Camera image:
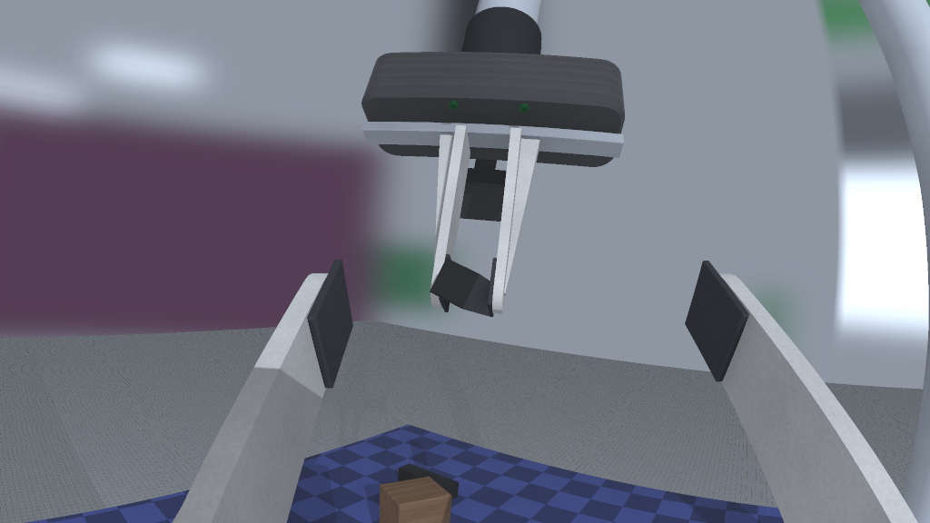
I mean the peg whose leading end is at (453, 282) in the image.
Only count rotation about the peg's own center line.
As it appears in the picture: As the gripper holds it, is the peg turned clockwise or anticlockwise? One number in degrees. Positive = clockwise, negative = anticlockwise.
21
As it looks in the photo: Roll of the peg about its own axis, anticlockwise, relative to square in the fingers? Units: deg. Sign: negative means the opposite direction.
-21
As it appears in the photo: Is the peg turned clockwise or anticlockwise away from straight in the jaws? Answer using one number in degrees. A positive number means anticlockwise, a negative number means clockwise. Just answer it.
-21
